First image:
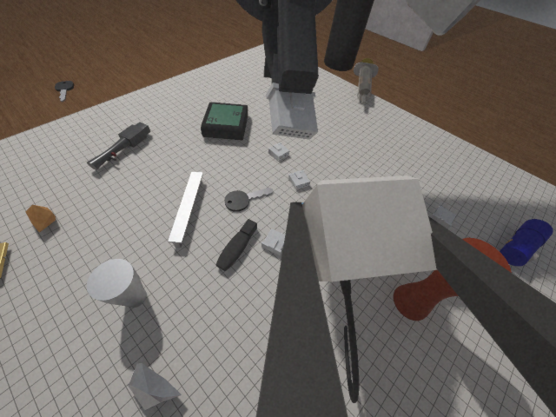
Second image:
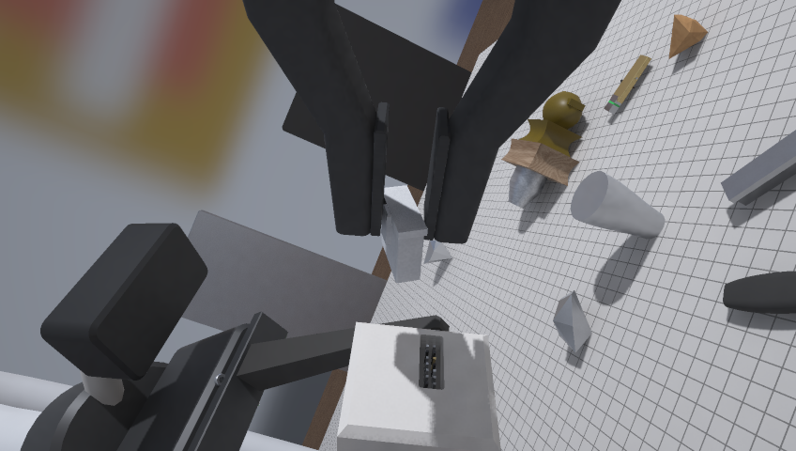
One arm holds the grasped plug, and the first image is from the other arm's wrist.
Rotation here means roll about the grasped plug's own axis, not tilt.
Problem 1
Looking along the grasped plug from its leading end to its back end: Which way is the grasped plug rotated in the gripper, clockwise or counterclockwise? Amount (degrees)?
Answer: Clockwise, 17°

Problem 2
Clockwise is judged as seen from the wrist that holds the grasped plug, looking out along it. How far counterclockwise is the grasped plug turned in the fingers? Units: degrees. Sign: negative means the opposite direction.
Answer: +17

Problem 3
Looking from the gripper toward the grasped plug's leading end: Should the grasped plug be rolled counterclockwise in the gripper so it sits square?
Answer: No

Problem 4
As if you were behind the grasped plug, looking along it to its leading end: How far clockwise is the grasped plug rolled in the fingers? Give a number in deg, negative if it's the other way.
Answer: -17
